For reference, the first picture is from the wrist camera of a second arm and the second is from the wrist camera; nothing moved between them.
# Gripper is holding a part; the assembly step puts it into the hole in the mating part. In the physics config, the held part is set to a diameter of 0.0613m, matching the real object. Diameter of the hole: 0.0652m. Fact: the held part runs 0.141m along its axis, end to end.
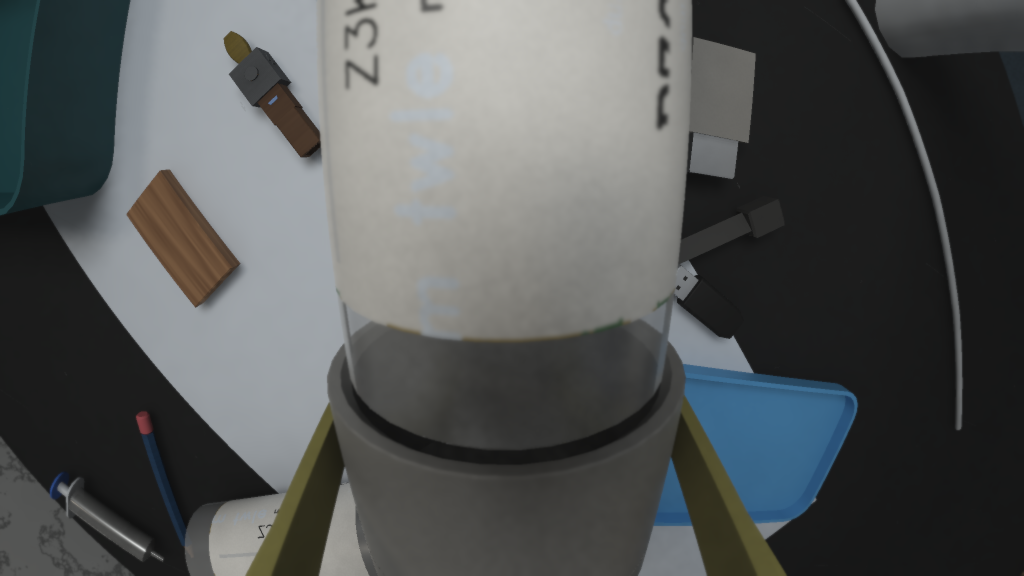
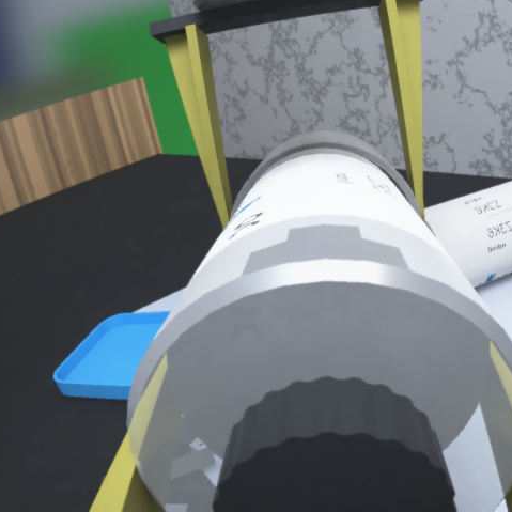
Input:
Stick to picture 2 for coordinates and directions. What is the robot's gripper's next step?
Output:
Move the part 5.2 mm away from the viewer. Then guide it straight in.
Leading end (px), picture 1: [506, 356]
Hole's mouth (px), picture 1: [505, 354]
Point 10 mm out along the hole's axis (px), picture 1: [505, 310]
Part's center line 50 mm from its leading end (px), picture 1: [504, 92]
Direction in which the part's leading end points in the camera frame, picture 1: [0.00, 0.93, 0.37]
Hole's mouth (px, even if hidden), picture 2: [326, 241]
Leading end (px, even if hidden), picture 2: [323, 229]
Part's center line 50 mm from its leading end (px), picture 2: [325, 276]
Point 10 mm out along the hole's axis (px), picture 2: [326, 249]
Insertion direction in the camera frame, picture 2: [-0.02, -0.22, 0.98]
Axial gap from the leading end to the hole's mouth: 2.4 mm
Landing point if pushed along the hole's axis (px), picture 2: [323, 228]
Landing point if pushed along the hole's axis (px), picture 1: [506, 366]
